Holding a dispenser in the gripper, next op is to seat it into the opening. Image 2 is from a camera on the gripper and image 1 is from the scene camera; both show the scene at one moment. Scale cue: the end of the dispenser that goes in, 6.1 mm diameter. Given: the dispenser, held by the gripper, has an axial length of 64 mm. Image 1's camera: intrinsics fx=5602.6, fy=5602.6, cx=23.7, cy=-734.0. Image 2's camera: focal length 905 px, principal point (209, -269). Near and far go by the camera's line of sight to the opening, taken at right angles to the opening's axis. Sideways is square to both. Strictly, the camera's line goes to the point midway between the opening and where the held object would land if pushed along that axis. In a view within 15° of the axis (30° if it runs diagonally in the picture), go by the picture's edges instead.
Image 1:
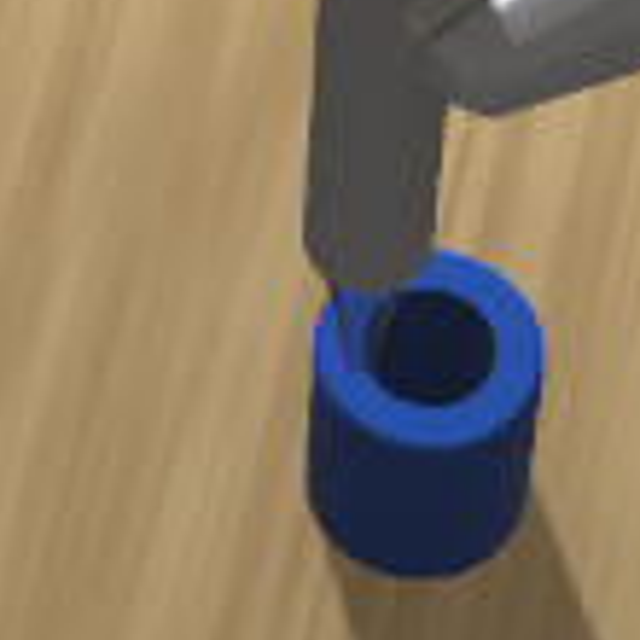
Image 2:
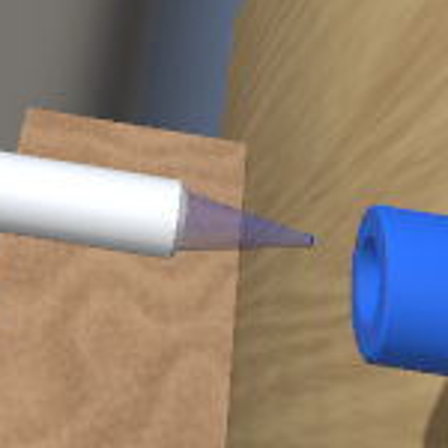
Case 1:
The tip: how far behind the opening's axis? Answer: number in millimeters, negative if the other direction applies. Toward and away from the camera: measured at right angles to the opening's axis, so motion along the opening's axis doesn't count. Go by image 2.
+5.9
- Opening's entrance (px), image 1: (429, 347)
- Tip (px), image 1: (357, 367)
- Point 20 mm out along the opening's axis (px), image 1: (445, 185)
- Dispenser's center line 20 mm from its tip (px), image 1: (370, 202)
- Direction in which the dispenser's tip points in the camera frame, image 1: [0.00, 0.65, 0.76]
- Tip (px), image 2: (311, 241)
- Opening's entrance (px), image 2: (367, 280)
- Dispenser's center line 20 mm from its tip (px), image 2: (141, 213)
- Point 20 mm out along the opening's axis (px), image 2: (186, 251)
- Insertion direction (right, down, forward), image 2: [0.98, 0.18, 0.03]
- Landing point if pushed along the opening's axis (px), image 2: (355, 248)
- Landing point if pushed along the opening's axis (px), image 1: (353, 407)

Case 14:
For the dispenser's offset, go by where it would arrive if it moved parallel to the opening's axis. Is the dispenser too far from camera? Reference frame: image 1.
No

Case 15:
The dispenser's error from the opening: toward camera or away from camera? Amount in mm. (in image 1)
Toward camera, 4.9 mm.
